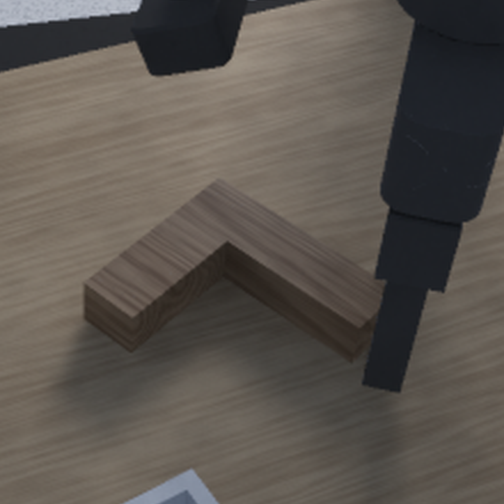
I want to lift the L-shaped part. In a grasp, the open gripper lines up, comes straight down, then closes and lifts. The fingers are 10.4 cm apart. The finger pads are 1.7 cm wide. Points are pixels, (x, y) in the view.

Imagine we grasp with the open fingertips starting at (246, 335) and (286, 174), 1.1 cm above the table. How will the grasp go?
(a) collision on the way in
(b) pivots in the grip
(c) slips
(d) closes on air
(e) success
e
